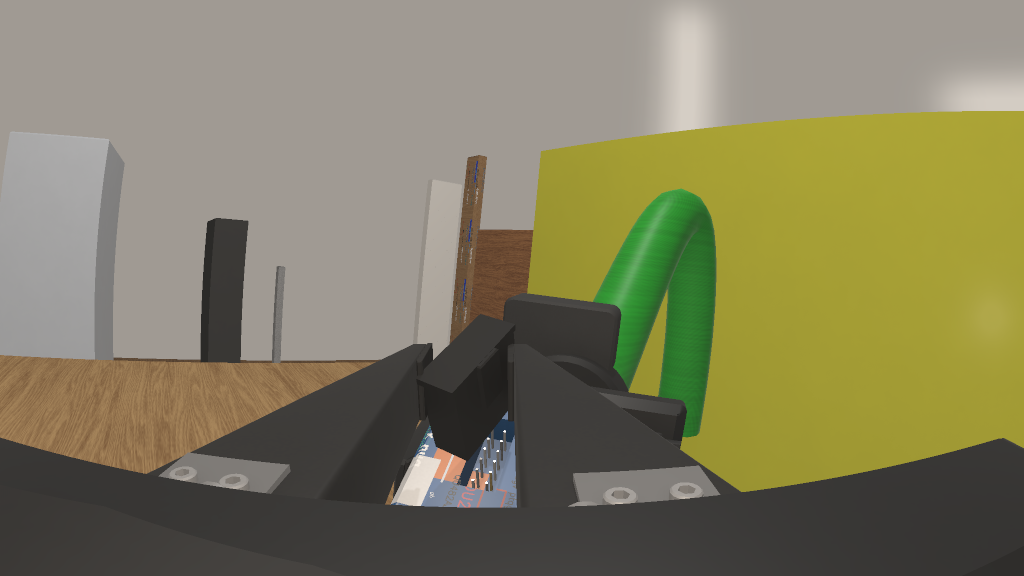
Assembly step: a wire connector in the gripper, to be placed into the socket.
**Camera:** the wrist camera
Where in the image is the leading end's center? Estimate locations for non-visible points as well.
x=479, y=421
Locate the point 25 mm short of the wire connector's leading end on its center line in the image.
x=468, y=357
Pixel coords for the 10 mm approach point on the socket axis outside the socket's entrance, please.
x=488, y=429
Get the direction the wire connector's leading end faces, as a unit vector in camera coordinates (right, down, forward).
[0.07, 0.83, 0.55]
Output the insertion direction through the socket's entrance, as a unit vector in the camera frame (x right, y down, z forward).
[0.00, 0.84, 0.54]
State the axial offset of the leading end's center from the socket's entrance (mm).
10.6 mm
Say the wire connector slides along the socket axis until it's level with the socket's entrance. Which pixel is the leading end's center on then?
x=480, y=445
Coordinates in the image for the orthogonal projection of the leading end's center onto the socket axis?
x=488, y=428
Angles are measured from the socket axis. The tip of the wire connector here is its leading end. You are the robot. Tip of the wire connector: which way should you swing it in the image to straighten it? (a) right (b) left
b
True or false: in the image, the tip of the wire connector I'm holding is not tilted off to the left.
True
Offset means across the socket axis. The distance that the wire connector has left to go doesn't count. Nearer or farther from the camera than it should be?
farther
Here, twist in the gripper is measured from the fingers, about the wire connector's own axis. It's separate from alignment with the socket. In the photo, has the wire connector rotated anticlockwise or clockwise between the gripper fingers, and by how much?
It has rotated 31° clockwise between the fingers.
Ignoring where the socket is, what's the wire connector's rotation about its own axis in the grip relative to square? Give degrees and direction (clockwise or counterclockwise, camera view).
31° clockwise
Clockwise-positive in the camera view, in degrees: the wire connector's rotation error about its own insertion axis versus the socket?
17°
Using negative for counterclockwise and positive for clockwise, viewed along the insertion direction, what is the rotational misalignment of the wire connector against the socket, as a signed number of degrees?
+17°
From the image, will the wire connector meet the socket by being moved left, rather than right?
No
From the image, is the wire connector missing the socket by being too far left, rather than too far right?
Yes
